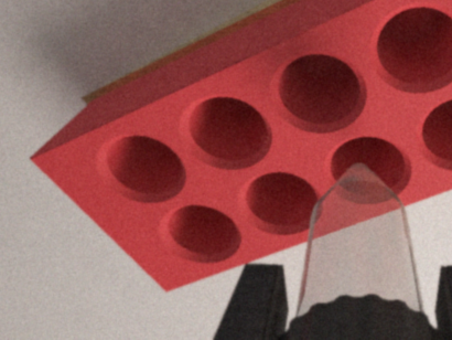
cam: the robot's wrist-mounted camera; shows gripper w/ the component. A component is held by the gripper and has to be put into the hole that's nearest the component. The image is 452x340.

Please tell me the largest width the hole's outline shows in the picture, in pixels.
76 px

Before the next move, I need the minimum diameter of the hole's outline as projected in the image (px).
59 px

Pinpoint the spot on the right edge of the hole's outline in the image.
(405, 171)

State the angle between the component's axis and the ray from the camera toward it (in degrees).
33.3 deg

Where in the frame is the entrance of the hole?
(367, 171)

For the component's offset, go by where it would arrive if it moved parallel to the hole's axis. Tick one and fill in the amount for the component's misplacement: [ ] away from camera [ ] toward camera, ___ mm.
Toward camera, 8 mm

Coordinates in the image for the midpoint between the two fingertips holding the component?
(361, 288)

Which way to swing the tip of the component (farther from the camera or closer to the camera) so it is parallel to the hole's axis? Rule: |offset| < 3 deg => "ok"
closer

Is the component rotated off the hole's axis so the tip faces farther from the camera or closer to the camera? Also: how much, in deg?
farther, 10.7 deg

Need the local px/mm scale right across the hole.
3.2

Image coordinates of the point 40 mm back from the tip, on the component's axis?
(360, 298)

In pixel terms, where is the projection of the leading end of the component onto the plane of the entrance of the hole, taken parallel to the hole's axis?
(359, 151)

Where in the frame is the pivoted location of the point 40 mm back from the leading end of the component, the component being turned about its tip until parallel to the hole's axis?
(356, 327)

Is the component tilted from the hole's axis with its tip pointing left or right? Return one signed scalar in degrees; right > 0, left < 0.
-1.1

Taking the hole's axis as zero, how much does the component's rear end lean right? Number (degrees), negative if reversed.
1.1

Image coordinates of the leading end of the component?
(358, 172)

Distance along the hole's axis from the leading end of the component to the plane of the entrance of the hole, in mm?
9 mm
